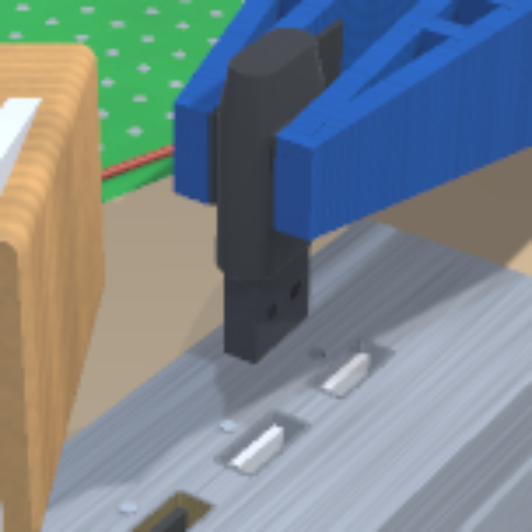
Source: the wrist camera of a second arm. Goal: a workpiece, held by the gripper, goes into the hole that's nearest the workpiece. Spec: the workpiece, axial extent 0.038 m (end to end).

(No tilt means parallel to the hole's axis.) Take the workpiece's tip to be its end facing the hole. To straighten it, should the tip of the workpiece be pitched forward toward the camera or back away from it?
The tip should be pitched forward toward the camera.
